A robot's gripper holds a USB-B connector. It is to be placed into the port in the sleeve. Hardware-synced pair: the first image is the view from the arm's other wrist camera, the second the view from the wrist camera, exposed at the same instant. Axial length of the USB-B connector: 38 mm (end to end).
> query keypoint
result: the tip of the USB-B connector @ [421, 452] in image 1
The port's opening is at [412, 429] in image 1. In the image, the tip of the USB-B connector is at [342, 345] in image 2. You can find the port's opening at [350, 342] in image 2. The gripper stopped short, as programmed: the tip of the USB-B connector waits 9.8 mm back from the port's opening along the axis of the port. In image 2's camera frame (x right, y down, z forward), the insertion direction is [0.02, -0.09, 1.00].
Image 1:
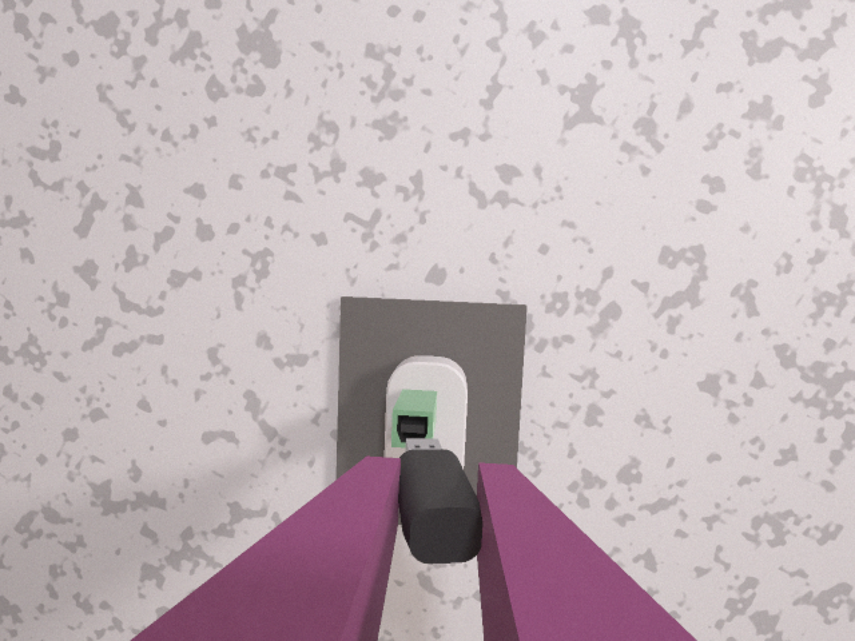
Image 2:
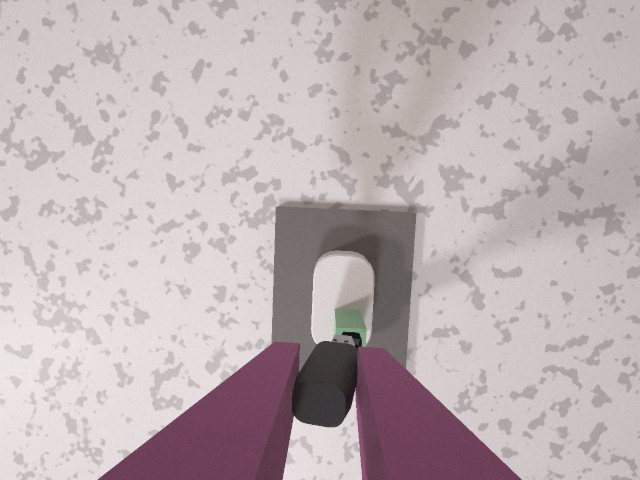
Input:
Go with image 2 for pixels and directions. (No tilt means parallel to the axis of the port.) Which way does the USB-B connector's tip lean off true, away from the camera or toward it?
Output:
Away
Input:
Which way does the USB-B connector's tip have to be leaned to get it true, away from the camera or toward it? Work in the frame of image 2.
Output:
Toward
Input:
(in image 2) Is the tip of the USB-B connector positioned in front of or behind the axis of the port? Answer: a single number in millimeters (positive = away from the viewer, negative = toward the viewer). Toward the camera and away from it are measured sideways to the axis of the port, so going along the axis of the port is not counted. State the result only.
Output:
-3.0
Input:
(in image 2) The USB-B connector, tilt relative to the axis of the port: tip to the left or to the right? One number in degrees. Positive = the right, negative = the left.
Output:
11
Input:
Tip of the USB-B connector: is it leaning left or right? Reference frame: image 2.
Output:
Right.
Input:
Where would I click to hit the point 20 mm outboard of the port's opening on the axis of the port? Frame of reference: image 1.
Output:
[404, 457]
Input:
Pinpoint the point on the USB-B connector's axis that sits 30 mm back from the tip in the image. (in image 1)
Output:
[439, 512]
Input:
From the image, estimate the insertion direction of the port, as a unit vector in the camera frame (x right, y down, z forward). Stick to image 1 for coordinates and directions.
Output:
[0.06, -0.09, 0.99]
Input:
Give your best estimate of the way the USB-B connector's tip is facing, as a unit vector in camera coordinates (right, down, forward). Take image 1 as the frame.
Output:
[-0.13, -0.11, 0.99]
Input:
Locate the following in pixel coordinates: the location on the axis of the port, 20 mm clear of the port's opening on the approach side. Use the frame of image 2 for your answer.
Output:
[354, 366]
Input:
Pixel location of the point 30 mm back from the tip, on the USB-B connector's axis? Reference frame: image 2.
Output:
[324, 388]
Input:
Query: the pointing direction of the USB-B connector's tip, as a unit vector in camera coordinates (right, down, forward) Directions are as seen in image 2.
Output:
[0.21, -0.07, 0.97]
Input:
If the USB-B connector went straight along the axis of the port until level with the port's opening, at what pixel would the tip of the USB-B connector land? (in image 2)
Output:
[341, 335]
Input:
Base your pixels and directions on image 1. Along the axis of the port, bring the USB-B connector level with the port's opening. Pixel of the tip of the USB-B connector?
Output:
[424, 439]
